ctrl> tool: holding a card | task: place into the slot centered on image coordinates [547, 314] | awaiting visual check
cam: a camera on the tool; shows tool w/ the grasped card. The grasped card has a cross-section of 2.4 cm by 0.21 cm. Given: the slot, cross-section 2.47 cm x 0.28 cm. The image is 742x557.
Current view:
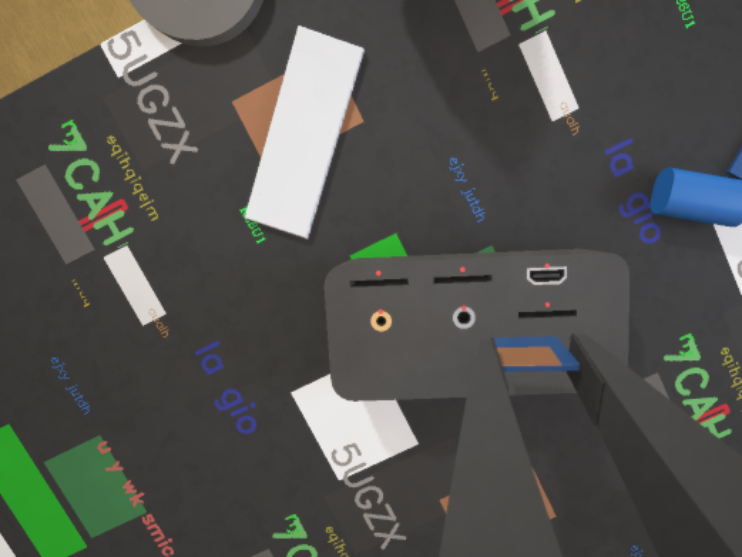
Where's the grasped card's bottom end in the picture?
(523, 339)
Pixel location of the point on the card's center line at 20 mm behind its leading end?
(532, 356)
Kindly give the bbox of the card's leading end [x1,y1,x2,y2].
[491, 336, 556, 343]
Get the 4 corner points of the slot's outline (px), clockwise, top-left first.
(518, 312), (576, 309), (576, 316), (518, 318)
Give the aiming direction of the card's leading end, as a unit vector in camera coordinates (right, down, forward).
[0.10, -0.12, 0.99]
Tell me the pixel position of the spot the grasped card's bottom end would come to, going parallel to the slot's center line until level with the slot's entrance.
(513, 327)
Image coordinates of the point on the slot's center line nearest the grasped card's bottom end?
(561, 324)
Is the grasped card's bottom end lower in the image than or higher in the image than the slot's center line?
lower
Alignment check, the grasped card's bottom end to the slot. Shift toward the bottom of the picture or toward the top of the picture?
up
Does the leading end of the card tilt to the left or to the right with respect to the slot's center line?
right
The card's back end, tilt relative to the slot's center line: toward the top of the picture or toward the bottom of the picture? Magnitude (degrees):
0°
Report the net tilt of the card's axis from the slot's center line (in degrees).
6
